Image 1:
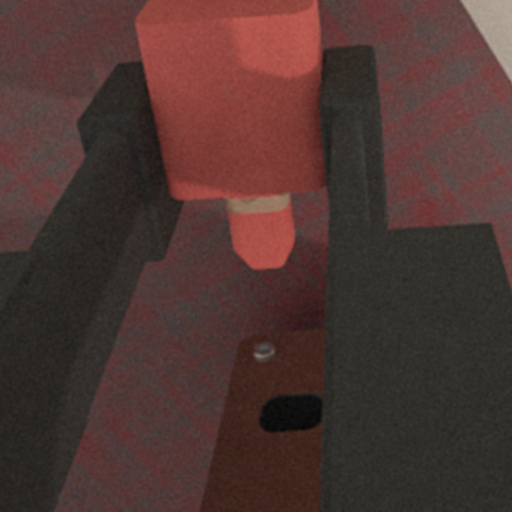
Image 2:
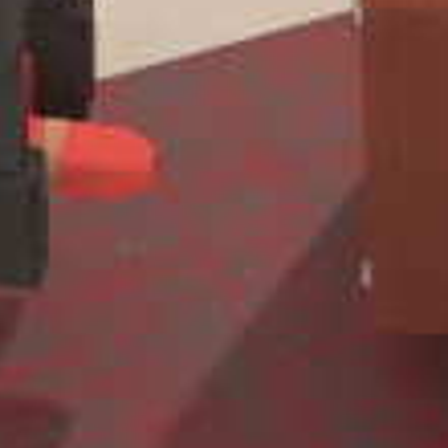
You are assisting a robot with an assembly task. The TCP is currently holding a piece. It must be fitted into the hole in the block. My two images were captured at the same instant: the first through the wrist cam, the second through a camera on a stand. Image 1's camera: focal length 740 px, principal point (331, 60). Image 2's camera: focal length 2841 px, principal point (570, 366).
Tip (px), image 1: (267, 260)
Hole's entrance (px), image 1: (292, 411)
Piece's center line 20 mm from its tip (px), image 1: (250, 147)
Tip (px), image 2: (153, 169)
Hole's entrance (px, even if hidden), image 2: (373, 161)
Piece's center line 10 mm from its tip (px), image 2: (72, 158)
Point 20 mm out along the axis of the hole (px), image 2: (208, 157)
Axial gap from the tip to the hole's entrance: 27.0 mm
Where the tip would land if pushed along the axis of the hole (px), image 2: (373, 174)
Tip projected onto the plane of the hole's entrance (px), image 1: (295, 399)
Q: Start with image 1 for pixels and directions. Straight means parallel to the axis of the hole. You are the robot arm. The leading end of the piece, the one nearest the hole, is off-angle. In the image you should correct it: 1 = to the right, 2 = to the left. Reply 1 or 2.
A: 1
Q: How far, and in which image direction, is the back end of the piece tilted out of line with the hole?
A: 3° to the right
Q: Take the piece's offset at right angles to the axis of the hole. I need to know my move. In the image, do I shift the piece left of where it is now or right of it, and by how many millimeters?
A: Left of it, 0.9 mm
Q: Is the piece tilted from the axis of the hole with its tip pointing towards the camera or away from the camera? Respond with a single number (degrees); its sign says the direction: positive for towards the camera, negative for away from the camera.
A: -5
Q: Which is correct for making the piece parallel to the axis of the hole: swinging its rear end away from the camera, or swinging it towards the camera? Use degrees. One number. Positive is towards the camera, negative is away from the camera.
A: -5
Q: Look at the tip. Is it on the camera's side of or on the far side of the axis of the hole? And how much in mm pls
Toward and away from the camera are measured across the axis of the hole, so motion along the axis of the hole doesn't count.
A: 2.4 mm to the far side
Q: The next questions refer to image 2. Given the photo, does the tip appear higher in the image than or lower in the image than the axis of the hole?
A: Lower
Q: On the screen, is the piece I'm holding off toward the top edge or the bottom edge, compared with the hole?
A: bottom
